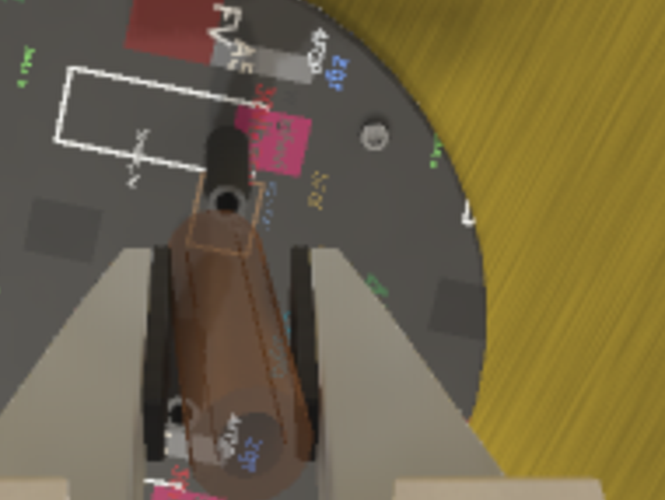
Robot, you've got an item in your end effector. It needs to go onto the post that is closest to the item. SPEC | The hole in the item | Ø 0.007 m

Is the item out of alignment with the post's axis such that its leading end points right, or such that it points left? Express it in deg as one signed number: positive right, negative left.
-8.0

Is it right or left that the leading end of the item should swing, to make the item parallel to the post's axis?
Right

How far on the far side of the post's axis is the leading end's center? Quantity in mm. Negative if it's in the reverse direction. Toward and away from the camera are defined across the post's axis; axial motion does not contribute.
+1

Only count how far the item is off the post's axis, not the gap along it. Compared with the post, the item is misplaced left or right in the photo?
Left

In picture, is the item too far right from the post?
No

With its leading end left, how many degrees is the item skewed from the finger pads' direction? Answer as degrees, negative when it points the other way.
+8.0
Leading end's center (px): (213, 254)
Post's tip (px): (227, 203)
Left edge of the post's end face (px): (208, 203)
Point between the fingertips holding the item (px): (230, 273)
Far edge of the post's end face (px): (226, 221)
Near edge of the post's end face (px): (227, 185)
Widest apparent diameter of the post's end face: 38 px
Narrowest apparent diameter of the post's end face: 36 px
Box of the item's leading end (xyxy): [164, 208, 261, 301]
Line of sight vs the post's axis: 31.5°
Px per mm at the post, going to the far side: 7.1
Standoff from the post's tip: 10 mm
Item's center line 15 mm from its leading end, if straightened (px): (211, 339)
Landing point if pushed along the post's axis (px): (214, 209)
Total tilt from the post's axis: 8.0°
